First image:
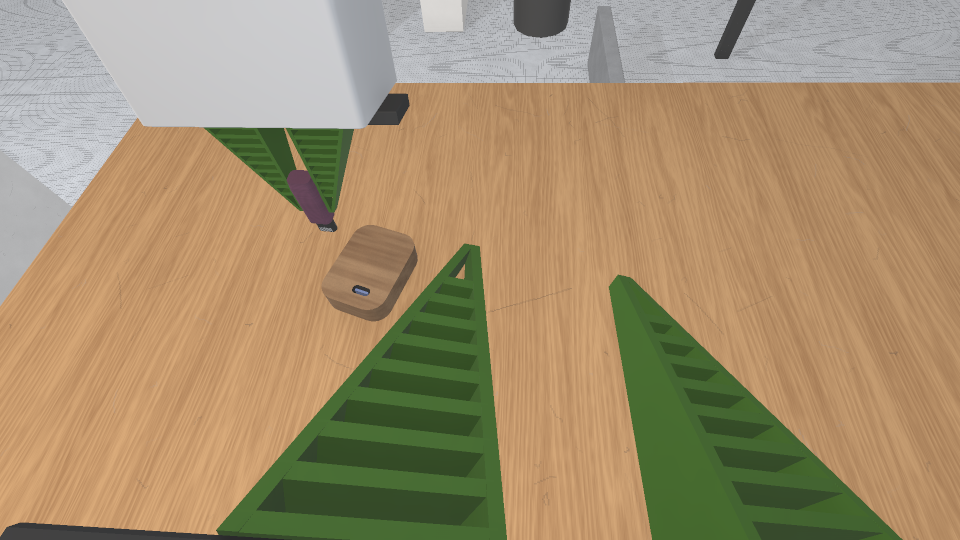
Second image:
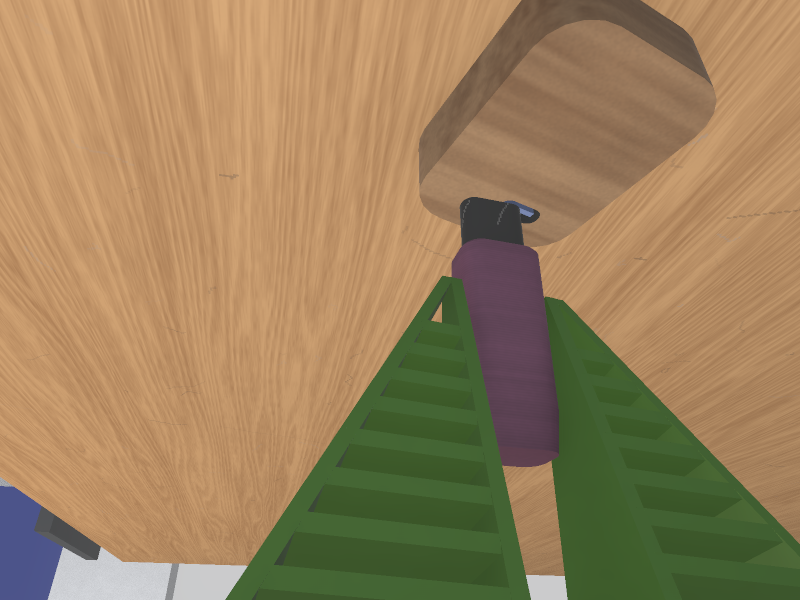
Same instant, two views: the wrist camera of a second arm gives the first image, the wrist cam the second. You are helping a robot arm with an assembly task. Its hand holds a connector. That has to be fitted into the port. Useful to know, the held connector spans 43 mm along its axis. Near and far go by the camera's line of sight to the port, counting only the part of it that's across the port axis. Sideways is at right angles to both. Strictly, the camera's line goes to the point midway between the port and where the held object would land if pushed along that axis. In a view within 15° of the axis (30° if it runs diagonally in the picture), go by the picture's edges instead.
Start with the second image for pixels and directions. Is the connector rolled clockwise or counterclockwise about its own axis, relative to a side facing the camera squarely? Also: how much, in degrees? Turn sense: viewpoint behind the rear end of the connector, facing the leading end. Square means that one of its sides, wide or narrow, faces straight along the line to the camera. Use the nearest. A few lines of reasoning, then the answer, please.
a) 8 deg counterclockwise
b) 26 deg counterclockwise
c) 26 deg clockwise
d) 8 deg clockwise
Across its leading end, its midline runs from (460, 202) to (518, 213)
Square to the camera, that would run from (459, 211) to (520, 204)
So it's rolled about 26° clockwise
Answer: c
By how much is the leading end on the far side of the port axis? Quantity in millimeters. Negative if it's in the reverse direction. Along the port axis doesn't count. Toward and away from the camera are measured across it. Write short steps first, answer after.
The second image: leading end at (489, 208), port at (518, 212)
The first image: leading end at (328, 228), port at (361, 290)
Let g be the gap along the axis, d the offset away from the second image's camera, and s the offset to the right in the second image
s ≈ -5.4 mm
In the second image it looks -1.5 mm out along the axis: 0.77 g + 0.64 d + 0.02 s = -1.5
In the first image it looks 39.8 mm out along the axis: 0.56 g - 0.81 d - 0.15 s = 39.8
Solving: g = 24.3 mm, d = -31.4 mm
Answer: -31.4
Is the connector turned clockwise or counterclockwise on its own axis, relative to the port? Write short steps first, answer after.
Across its leading end, its midline runs from (460, 202) to (518, 213)
Matched to the port, that would run from (464, 198) to (514, 217)
So it's rolled about 14° counterclockwise
Answer: Counterclockwise
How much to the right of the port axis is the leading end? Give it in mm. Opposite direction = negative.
-5.4
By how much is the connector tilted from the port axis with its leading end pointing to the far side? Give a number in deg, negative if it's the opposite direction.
-2
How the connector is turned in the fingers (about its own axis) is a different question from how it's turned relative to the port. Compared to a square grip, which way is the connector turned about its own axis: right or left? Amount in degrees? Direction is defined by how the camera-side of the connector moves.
0 deg
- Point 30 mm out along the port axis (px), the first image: (345, 262)
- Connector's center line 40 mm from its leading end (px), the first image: (301, 180)
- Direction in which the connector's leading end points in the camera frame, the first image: [0.05, 0.51, 0.86]
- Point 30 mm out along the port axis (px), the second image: (533, 323)
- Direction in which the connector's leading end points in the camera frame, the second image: [0.01, -0.86, 0.50]
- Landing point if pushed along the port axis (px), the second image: (480, 112)
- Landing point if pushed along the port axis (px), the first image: (341, 252)
